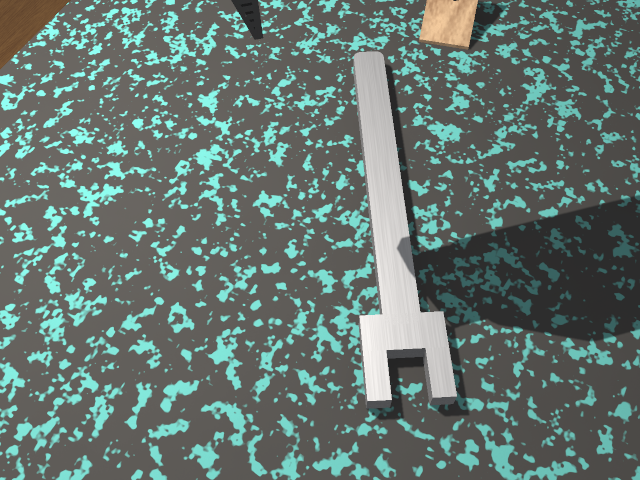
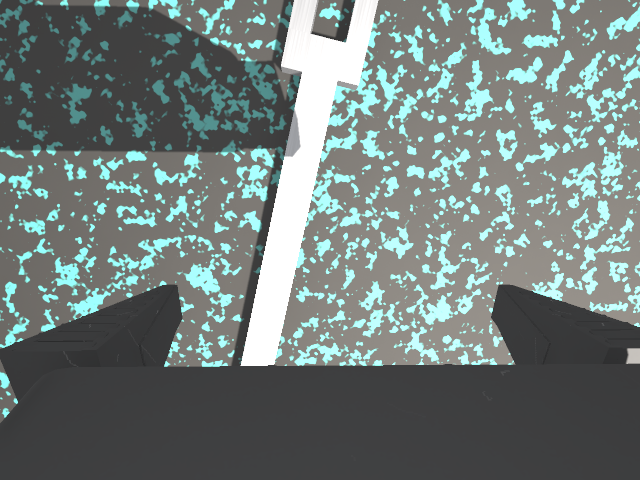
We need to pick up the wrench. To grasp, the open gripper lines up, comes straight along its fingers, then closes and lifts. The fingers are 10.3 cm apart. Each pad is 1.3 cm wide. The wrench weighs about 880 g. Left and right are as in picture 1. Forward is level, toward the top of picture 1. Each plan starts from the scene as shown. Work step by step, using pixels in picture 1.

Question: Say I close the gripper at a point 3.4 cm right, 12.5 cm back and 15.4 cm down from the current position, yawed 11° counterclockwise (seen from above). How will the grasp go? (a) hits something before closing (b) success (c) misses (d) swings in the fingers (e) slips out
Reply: Open fingertips: (333, 385) and (477, 316)
Their height above the table: 0.9 cm
Way in: clear.
The fingers overlap it by 0.7 cm from their tips.
Width at the pads: 6.3 cm
Once gripped, the pads press on it about 25° from head-on.
Weight: about 880 g
Center of mass: (387, 219)
That's more twist than the pads can resist.
Answer: d

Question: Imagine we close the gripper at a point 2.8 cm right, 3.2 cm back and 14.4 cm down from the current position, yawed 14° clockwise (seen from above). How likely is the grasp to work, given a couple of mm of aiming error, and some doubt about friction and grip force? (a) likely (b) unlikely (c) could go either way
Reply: Open fingertips: (315, 219) and (466, 215)
Their height above the table: 1.9 cm
Way in: clear.
Between the pads: nothing. They close 0.3 cm short of it.
Answer: b

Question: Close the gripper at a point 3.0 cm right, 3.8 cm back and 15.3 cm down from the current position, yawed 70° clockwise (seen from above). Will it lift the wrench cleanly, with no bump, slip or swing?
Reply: Open fingertips: (348, 181) and (442, 285)
Their height above the table: 1.0 cm
Way in: clear.
The fingers overlap it by 0.6 cm from their tips.
They meet a corner or a slope.
That's too steep for friction to hold.
Answer: No

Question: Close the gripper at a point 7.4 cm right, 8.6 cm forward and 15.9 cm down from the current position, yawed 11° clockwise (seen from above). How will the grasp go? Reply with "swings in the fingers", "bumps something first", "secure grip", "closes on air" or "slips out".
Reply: Open fingertips: (374, 106) and (504, 97)
Their height above the table: 0.4 cm
Way in: a finger hits the wrench at (373, 88).
Answer: bumps something first

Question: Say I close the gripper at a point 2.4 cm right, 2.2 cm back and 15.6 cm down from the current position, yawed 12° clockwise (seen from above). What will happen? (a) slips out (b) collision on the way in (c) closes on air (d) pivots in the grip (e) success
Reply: Open fingertips: (310, 218) and (456, 211)
Their height above the table: 0.6 cm
Way in: clear.
The fingers overlap it by 1.0 cm from their tips.
Width at the pads: 2.3 cm
Once gripped, the pads press on it head-on.
Weight: about 880 g
Center of mass: (387, 219)
The pads can hold that.
Answer: e

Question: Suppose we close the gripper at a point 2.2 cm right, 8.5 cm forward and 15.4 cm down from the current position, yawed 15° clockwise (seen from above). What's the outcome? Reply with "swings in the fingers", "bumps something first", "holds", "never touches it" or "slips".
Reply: Open fingertips: (308, 99) and (439, 98)
Their height above the table: 0.9 cm
Way in: clear.
The fingers overlap it by 0.7 cm from their tips.
Width at the pads: 2.4 cm
Once gripped, the pads press on it head-on.
Weight: about 880 g
Center of mass: (387, 219)
That's more twist than the pads can resist.
Answer: swings in the fingers

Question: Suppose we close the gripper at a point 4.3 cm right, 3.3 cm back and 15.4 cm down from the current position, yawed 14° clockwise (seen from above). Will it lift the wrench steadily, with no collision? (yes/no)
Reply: Open fingertips: (336, 228) and (485, 223)
Their height above the table: 0.9 cm
Way in: clear.
The fingers overlap it by 0.7 cm from their tips.
Width at the pads: 2.4 cm
Once gripped, the pads press on it head-on.
Weight: about 880 g
Center of mass: (387, 219)
The pads can hold that.
Answer: yes
